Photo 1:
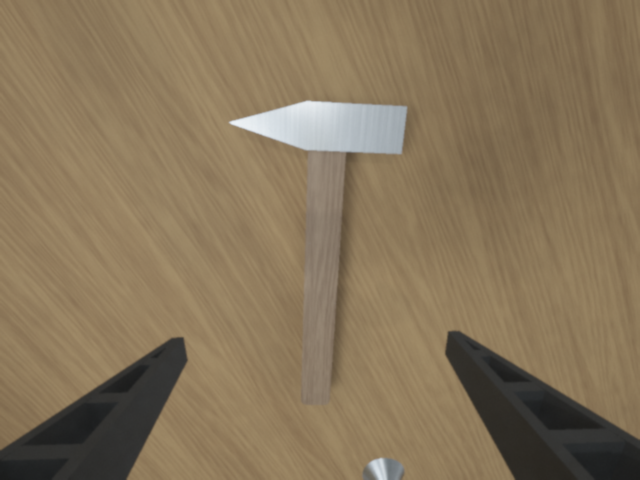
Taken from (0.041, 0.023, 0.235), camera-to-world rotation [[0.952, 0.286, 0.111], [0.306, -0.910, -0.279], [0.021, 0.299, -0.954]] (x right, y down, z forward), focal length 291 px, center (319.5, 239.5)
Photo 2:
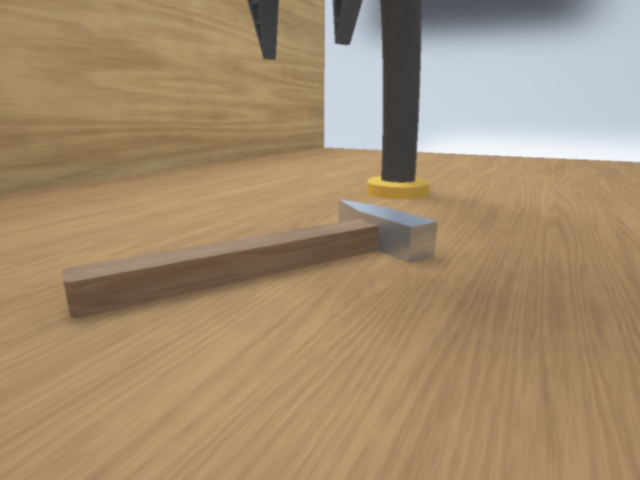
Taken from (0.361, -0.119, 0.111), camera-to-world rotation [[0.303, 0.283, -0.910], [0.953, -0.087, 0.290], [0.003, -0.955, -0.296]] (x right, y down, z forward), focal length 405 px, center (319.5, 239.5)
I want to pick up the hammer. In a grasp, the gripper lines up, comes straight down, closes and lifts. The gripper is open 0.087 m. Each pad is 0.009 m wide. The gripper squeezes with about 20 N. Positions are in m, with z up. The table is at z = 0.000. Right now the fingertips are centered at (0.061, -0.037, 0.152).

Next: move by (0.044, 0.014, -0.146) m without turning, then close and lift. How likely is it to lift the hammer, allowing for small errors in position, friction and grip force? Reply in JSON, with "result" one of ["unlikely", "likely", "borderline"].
{"result": "unlikely"}

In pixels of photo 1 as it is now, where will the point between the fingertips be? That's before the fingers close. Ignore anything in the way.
(371, 230)

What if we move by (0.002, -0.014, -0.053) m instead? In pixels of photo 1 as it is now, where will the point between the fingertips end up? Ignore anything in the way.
(311, 302)

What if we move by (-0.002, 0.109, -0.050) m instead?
(395, 38)

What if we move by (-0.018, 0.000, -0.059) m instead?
(283, 264)

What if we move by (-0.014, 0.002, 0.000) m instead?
(279, 331)

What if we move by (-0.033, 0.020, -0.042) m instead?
(257, 229)

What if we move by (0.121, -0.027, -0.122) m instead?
(448, 312)

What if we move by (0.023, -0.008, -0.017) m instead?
(363, 349)

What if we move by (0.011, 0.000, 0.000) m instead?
(346, 353)
